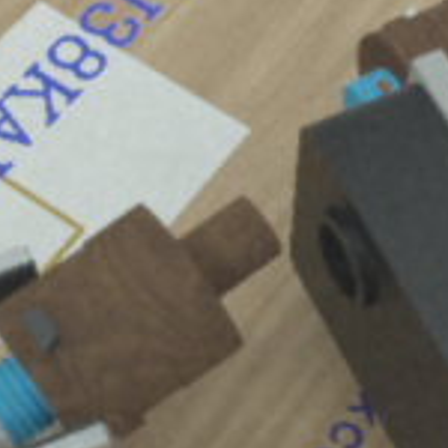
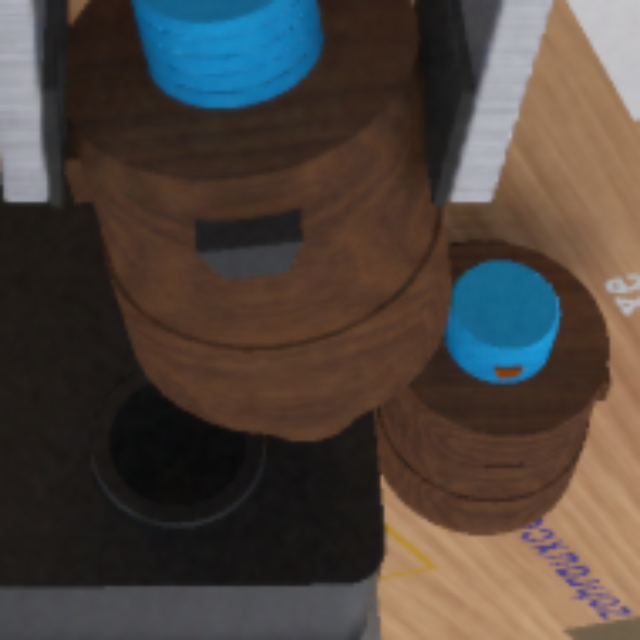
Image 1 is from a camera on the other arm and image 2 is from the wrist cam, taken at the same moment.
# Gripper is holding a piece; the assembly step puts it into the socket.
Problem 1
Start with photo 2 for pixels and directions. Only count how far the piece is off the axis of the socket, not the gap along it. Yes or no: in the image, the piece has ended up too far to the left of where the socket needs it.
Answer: No
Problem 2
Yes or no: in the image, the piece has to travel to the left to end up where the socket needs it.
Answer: Yes
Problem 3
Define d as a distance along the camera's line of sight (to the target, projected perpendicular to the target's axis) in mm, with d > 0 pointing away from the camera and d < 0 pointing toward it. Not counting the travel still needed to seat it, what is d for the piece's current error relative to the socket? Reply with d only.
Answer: 3
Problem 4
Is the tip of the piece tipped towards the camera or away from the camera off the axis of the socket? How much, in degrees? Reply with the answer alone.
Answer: 8° towards
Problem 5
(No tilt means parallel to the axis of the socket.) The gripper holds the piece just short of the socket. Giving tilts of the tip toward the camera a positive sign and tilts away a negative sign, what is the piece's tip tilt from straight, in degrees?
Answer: +8°
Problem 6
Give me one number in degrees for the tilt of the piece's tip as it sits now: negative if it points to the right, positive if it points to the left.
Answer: -11°
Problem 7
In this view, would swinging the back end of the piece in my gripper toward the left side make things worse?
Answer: Yes
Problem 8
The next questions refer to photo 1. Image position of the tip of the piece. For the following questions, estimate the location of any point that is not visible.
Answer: (262, 223)
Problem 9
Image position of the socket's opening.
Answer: (337, 262)
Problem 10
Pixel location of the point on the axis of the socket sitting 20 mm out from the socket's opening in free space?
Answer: (244, 301)
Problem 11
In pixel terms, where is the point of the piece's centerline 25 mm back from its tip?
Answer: (160, 296)
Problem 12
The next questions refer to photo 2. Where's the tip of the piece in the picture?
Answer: (306, 391)
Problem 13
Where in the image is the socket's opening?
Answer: (177, 440)
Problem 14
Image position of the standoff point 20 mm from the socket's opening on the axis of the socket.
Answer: (176, 361)
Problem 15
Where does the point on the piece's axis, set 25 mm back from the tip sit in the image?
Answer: (277, 250)
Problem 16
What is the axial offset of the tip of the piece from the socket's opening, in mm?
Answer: 9
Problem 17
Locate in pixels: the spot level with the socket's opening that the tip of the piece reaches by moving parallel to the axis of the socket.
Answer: (302, 424)
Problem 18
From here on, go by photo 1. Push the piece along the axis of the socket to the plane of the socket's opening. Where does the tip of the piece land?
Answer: (302, 207)
